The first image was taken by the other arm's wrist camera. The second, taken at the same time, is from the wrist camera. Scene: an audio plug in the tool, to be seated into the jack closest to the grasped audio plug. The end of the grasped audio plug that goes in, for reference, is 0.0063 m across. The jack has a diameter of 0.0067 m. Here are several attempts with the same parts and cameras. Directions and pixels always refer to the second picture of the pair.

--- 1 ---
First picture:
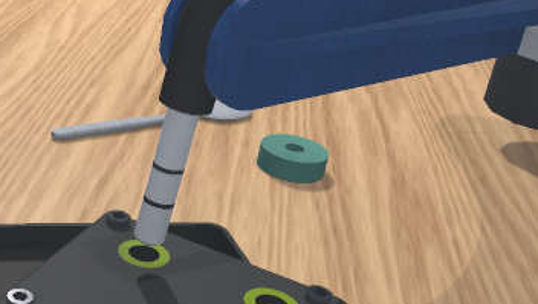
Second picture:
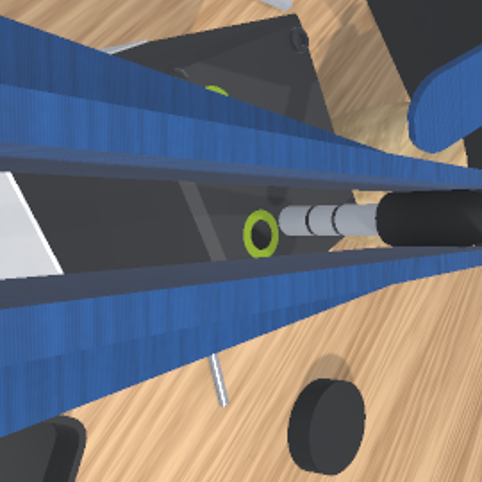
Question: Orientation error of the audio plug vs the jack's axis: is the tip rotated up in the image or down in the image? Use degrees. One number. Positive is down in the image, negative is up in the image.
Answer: 0
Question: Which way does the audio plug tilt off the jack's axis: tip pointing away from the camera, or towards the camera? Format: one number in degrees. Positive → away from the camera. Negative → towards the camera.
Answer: 7
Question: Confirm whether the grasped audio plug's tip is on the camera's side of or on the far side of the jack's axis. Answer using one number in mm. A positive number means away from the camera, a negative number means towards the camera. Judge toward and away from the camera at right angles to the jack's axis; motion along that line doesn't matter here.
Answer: 2.2

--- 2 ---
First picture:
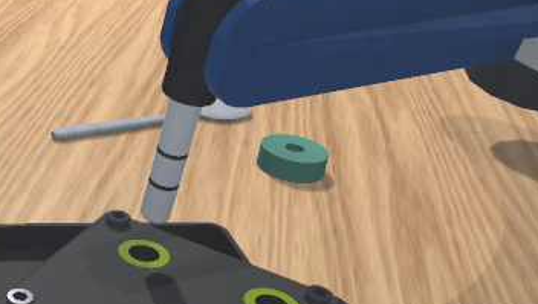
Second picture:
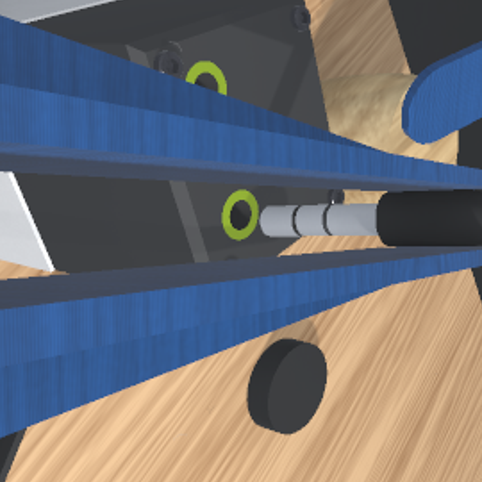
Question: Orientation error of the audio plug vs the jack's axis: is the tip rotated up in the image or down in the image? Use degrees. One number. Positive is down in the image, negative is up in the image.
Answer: 8
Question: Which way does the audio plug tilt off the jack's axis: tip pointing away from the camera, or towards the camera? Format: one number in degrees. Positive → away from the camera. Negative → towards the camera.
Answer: 0
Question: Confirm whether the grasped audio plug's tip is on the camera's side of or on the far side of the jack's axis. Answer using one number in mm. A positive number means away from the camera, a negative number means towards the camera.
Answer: -1.3

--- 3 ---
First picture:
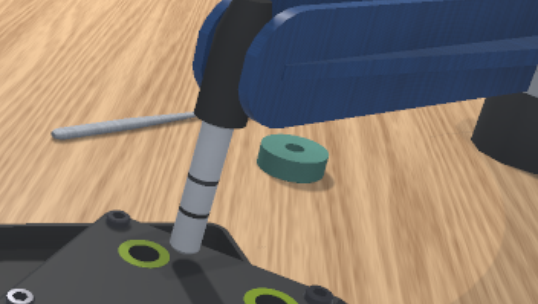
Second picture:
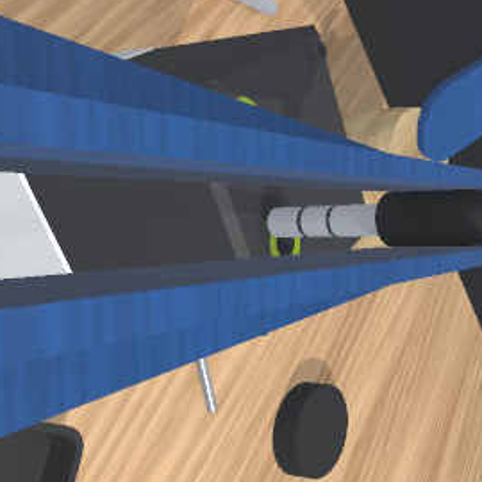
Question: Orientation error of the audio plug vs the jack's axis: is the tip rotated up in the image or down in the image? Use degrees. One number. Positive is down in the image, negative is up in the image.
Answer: 0
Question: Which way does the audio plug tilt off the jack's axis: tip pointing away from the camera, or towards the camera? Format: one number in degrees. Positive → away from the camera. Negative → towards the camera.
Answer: 5
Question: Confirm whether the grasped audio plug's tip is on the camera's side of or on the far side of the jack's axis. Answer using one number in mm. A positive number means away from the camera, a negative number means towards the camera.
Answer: -6.6

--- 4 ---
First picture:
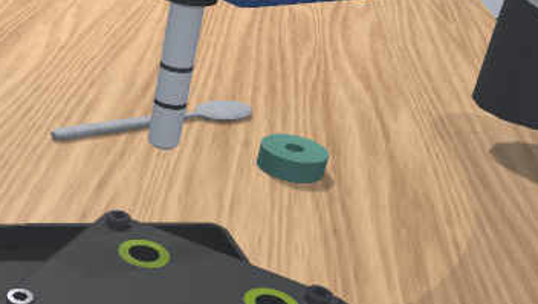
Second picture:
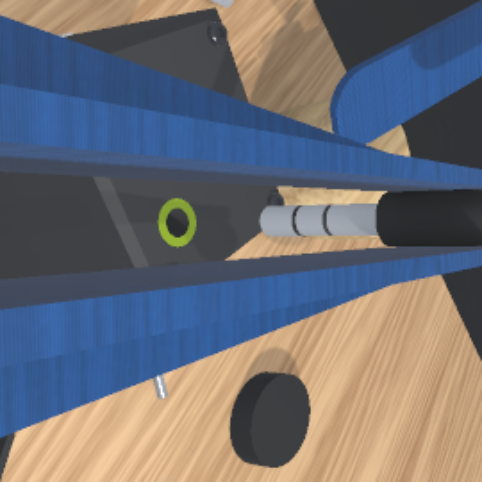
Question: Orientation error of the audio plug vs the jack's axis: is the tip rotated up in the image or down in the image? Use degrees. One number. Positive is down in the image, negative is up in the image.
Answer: 0
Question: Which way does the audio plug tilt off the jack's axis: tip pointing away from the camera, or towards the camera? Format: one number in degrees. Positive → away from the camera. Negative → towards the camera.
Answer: 0
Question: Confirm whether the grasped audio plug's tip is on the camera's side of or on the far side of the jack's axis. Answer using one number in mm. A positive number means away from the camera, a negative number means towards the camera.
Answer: 0.0
